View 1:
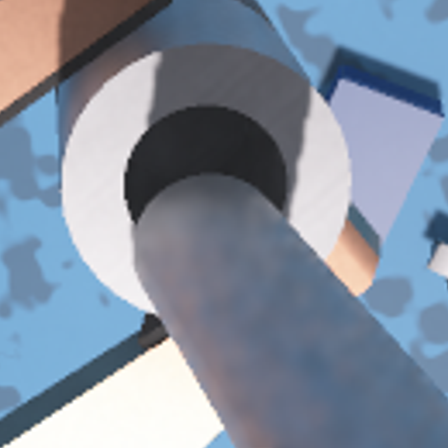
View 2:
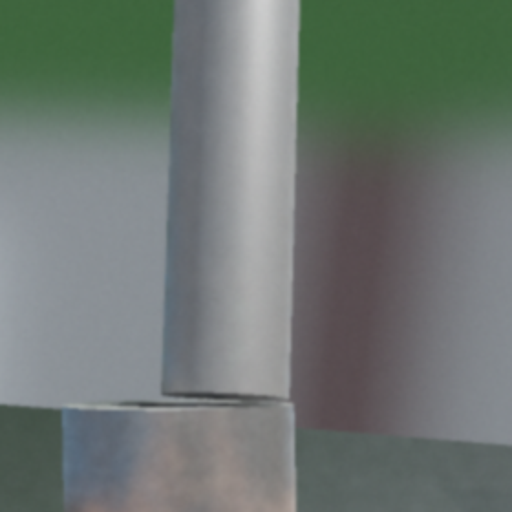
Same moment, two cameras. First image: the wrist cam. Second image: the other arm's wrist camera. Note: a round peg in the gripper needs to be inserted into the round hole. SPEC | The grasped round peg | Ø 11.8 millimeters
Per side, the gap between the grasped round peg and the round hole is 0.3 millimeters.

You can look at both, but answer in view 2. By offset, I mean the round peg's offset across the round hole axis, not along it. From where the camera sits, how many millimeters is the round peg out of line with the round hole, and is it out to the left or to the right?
5 mm, to the right
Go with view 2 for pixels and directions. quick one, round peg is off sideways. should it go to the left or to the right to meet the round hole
to the left
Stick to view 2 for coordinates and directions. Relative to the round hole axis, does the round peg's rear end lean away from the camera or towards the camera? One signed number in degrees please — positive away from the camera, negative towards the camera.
+6
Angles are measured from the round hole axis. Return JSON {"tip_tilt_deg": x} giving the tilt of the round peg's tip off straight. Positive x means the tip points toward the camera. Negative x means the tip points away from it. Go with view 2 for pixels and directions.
{"tip_tilt_deg": 6}
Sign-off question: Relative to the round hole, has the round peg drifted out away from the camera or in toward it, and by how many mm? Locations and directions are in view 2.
In toward the camera, 2 mm
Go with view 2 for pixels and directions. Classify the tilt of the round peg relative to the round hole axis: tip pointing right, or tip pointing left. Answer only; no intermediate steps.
left
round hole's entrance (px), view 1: (205, 184)
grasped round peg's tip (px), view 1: (208, 248)
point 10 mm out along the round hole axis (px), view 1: (215, 215)
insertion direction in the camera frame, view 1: [0.09, -0.21, 0.97]
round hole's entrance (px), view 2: (175, 404)
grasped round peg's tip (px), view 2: (224, 396)
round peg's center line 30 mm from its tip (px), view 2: (233, 91)
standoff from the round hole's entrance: 1 mm
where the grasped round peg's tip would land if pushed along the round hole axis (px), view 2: (224, 405)
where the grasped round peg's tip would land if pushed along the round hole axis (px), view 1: (207, 246)
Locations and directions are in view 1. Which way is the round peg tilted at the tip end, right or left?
Left
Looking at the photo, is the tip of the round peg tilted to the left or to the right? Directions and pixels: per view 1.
To the left.
